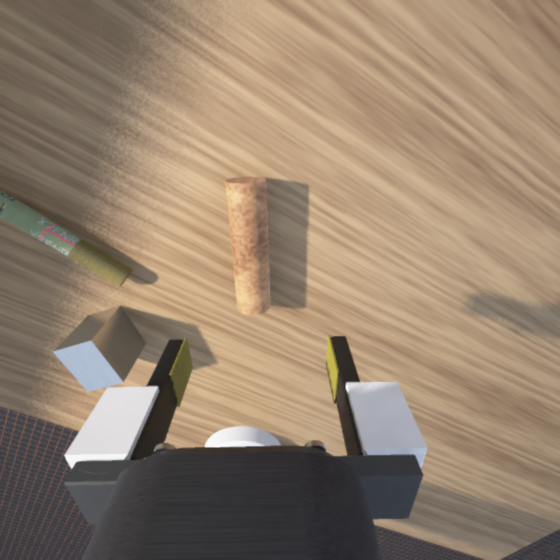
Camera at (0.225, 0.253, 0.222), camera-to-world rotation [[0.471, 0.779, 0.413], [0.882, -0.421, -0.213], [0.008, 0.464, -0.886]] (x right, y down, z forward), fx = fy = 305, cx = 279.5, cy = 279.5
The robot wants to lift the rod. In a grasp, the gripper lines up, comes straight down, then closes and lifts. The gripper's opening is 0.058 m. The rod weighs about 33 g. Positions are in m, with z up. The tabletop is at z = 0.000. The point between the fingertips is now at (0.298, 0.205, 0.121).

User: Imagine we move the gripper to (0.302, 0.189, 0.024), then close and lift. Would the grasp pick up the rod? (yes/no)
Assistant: no
